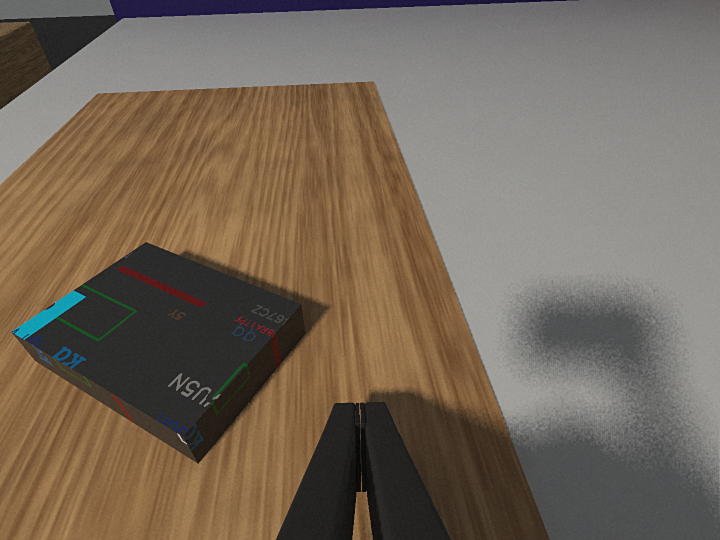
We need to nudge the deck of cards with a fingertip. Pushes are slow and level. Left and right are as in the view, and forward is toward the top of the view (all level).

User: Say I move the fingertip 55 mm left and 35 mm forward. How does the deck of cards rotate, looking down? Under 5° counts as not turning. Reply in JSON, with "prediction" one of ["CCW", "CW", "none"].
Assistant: {"prediction": "none"}

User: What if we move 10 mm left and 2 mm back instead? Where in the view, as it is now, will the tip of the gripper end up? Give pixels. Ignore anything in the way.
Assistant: [330, 438]

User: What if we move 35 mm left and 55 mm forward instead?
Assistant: [277, 310]
